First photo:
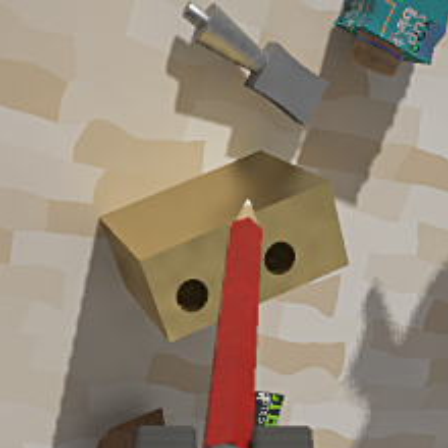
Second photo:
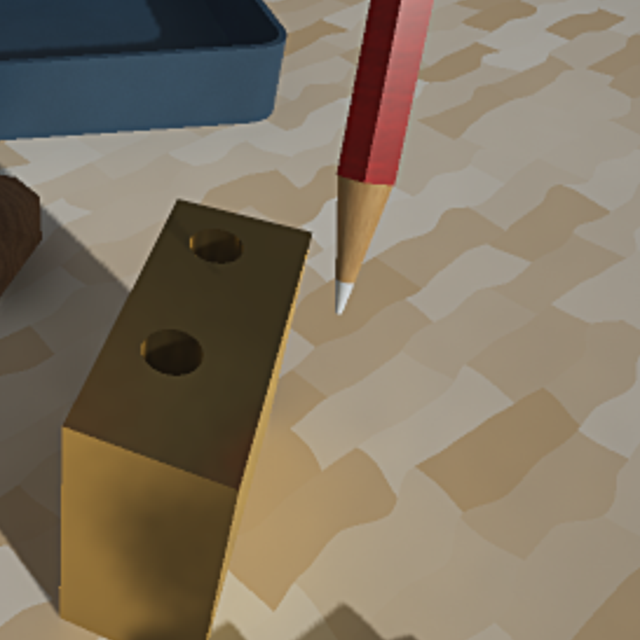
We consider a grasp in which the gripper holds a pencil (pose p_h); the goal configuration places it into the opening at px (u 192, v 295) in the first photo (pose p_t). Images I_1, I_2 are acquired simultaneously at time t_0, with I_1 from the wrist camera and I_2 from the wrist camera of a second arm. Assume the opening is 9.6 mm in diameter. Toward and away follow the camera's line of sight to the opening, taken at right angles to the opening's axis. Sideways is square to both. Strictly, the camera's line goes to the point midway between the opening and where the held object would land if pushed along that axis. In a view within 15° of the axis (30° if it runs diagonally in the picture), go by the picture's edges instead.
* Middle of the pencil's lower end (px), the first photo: [247, 201]
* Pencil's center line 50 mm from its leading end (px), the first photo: [240, 288]
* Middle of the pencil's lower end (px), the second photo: [338, 313]
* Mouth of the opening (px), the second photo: [216, 245]
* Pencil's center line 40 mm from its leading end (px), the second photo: [393, 41]
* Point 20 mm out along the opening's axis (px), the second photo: [230, 155]
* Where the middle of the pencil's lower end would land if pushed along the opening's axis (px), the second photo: [324, 361]
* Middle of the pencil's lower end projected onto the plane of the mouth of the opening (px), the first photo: [234, 193]

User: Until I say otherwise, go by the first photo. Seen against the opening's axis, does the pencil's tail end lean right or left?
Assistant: Left

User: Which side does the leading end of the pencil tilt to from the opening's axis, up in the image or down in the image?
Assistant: Up

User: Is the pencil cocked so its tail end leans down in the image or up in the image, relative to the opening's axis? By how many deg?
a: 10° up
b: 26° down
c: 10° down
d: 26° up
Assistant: c

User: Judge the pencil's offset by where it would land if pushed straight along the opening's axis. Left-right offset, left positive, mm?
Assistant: -12.4 mm

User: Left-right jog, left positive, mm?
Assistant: 12.4 mm

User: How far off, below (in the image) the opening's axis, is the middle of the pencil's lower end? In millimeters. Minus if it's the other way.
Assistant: -27.1

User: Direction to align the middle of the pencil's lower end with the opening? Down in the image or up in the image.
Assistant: Down
